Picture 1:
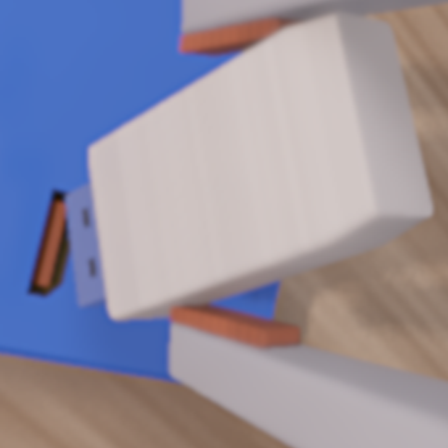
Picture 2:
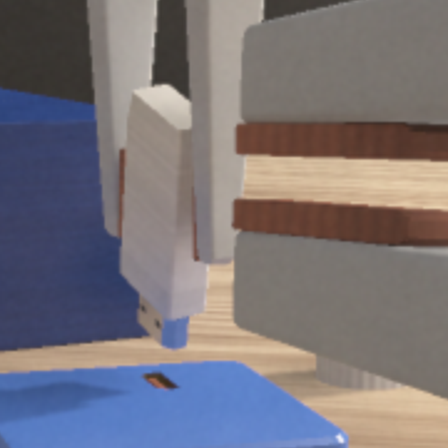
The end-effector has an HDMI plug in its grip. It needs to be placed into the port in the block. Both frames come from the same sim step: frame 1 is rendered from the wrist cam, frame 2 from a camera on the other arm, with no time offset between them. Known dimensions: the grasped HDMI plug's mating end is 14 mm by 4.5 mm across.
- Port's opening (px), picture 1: (55, 244)
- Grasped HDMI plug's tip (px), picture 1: (86, 251)
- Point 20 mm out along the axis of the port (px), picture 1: (124, 259)
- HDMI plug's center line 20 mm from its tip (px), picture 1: (183, 206)
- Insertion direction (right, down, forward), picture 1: [-0.53, -0.03, 0.85]
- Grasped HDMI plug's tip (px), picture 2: (159, 332)
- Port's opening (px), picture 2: (159, 380)
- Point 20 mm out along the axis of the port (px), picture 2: (160, 280)
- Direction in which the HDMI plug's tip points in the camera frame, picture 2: [-0.09, 0.88, 0.46]
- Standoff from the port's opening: 9.7 mm
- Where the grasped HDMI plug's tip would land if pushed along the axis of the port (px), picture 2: (158, 380)
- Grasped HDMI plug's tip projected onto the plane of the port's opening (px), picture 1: (55, 244)
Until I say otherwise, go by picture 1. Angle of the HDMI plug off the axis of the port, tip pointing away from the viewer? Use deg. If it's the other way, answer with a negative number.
-4
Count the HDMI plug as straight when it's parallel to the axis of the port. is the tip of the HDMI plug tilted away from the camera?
no
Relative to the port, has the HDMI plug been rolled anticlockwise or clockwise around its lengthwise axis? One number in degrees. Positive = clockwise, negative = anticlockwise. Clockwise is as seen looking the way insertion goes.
-13
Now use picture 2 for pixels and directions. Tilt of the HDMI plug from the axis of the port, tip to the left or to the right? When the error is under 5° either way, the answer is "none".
none
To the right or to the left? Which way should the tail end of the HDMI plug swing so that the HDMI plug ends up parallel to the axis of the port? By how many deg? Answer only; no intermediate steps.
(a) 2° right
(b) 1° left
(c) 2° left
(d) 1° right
c
